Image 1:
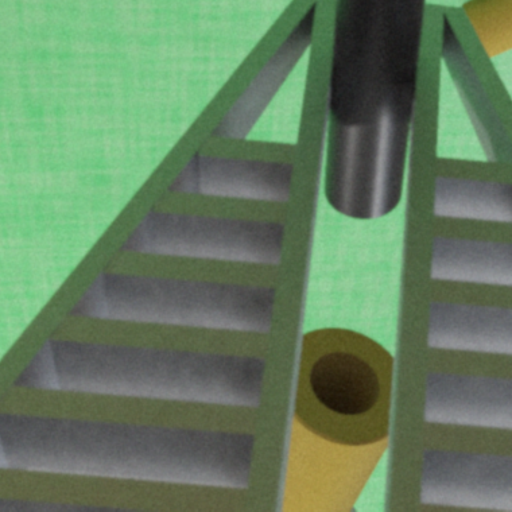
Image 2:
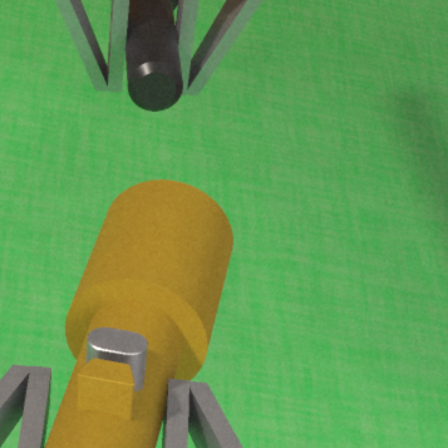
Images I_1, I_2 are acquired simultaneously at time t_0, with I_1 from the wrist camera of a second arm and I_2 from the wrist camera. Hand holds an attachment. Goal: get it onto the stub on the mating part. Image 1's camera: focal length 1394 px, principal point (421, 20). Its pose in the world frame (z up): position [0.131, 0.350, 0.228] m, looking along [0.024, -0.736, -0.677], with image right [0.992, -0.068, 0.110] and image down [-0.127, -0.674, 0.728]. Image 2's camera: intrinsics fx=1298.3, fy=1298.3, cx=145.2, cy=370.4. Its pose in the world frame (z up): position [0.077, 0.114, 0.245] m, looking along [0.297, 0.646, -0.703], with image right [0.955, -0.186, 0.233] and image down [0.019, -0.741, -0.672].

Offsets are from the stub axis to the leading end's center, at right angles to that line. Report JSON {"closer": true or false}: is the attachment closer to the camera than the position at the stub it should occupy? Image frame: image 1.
{"closer": false}

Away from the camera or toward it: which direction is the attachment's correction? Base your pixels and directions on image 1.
Toward the camera.

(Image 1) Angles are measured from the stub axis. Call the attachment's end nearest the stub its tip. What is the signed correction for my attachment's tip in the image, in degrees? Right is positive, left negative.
-13°
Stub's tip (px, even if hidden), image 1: (362, 197)
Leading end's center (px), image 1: (344, 382)
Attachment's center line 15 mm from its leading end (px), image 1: (306, 457)
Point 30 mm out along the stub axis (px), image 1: (343, 392)
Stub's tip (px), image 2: (155, 90)
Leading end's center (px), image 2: (168, 235)
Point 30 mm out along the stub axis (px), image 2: (169, 224)
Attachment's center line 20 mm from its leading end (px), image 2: (133, 346)
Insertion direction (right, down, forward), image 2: [-0.04, -0.65, 0.76]
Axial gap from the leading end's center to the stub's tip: 30.2 mm
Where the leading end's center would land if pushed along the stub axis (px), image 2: (155, 99)
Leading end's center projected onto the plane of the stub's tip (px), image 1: (363, 186)
